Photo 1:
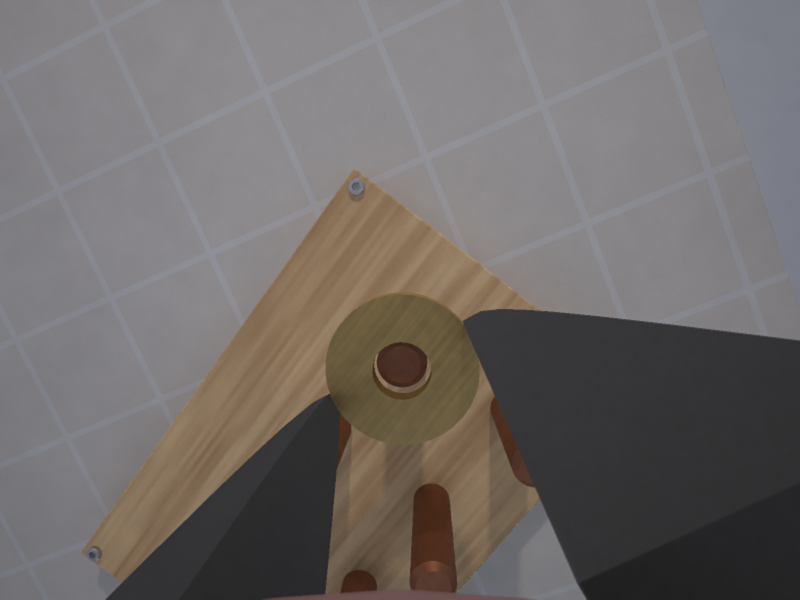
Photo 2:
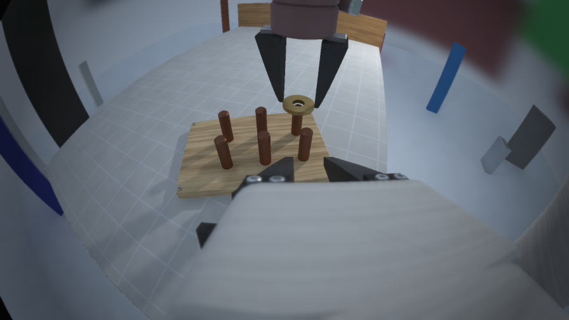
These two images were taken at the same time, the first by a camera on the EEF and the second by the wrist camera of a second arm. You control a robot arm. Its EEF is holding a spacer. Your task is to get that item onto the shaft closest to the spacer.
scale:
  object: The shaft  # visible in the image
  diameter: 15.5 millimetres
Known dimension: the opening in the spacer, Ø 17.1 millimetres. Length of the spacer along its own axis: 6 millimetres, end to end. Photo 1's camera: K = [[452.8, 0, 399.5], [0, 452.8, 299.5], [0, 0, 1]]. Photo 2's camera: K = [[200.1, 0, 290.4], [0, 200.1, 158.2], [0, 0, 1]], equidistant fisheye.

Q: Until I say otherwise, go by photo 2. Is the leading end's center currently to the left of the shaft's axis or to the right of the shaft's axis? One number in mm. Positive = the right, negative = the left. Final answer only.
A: 0.2
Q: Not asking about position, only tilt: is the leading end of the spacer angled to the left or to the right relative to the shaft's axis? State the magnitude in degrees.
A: 0°
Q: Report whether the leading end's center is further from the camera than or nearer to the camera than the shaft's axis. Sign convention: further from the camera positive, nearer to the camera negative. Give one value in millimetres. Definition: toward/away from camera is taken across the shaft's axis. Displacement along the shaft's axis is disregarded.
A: -0.4
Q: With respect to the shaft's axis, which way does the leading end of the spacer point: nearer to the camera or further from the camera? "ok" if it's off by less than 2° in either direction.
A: ok
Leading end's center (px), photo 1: (402, 365)
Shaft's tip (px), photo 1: (401, 364)
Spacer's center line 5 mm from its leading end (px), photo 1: (401, 370)
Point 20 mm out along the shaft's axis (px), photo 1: (397, 385)
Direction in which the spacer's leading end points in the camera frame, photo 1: [0.06, -0.13, 0.99]
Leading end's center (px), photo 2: (298, 106)
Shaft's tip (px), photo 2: (298, 106)
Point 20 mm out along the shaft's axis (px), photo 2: (299, 94)
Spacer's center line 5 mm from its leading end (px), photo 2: (298, 103)
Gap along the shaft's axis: 0.2 mm
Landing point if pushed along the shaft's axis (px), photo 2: (298, 106)
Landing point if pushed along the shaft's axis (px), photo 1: (402, 365)
